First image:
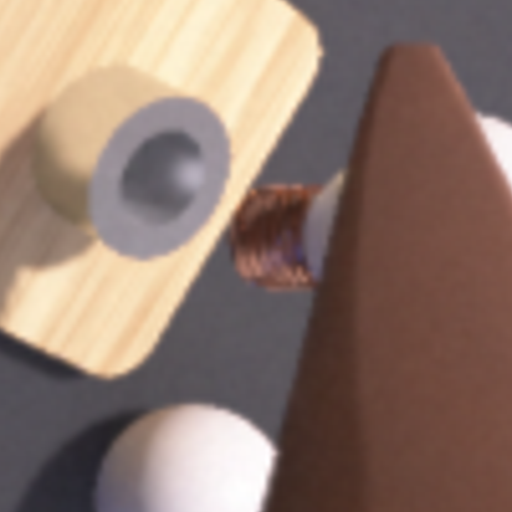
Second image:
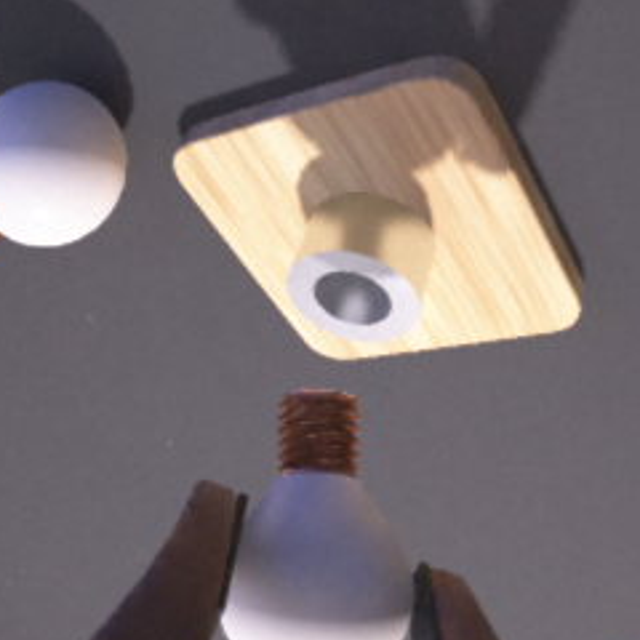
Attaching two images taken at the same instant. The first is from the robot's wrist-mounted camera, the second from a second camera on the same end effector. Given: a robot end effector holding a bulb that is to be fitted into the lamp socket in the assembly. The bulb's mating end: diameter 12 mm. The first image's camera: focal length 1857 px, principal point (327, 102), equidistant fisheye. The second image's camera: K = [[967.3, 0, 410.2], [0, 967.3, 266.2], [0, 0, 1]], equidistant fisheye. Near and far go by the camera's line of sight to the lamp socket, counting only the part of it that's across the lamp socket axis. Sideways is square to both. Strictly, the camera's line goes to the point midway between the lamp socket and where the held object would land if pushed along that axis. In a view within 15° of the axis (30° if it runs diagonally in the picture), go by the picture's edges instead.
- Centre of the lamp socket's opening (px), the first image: (162, 179)
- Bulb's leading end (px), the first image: (261, 236)
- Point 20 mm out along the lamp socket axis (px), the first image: (262, 238)
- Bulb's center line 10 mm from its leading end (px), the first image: (326, 238)
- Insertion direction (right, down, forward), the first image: [-0.64, -0.31, 0.70]
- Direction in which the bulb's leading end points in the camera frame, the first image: [-0.76, 0.04, 0.65]
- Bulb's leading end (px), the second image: (319, 400)
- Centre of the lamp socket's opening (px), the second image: (352, 299)
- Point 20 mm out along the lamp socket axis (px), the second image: (318, 402)
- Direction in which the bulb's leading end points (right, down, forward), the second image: [-0.01, -0.91, 0.41]
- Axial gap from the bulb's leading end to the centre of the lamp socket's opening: 19.6 mm
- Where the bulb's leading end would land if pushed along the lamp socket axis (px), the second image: (352, 299)
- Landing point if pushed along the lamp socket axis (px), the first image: (162, 178)

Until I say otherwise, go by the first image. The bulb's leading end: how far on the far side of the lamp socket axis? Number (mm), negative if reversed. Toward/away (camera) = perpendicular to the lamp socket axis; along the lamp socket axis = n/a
0.1

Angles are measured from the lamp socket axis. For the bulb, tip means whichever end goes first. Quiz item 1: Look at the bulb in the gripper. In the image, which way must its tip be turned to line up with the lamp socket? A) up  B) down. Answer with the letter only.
A

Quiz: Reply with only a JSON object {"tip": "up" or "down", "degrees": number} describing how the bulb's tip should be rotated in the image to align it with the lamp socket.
{"tip": "up", "degrees": 21}
